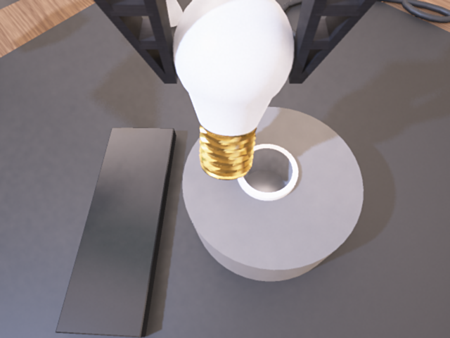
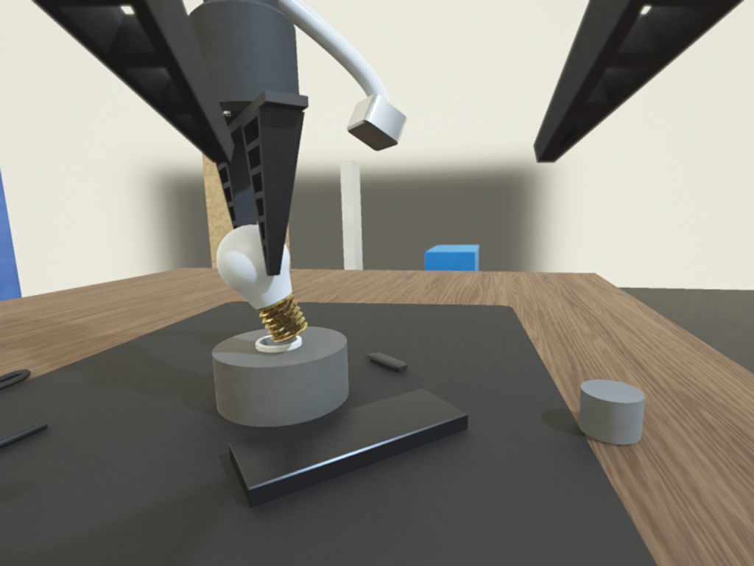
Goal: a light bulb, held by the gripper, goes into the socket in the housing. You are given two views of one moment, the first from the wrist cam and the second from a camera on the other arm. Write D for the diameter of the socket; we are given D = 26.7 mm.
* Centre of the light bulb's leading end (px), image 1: [225, 163]
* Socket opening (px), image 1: [267, 169]
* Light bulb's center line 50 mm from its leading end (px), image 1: [232, 64]
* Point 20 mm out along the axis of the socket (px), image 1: [270, 149]
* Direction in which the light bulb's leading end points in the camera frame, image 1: [-0.06, 0.75, 0.66]
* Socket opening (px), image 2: [278, 340]
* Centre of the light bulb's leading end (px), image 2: [290, 333]
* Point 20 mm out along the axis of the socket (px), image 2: [276, 312]
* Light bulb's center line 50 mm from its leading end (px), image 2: [256, 266]
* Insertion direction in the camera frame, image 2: [0.03, 0.99, 0.16]
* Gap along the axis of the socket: 0.010 m
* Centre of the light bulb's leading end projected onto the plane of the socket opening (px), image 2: [291, 347]
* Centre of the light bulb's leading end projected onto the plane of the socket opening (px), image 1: [226, 172]
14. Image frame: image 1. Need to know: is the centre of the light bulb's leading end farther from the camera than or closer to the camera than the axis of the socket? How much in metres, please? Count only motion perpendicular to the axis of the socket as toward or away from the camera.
Closer, 0.002 m
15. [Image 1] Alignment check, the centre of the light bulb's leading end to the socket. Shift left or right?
Right
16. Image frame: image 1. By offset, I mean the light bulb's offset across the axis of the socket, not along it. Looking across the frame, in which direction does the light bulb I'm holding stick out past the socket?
To the left.
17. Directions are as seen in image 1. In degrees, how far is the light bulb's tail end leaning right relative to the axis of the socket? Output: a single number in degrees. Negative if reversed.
+5
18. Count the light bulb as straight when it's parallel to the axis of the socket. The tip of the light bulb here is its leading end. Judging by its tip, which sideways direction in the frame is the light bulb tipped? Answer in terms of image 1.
Left
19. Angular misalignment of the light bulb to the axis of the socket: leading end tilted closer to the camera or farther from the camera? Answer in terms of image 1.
Closer
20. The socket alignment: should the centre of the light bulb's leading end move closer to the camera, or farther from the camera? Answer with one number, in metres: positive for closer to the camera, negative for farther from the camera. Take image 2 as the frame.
-0.020
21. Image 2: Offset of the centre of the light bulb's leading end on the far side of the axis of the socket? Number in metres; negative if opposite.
-0.020
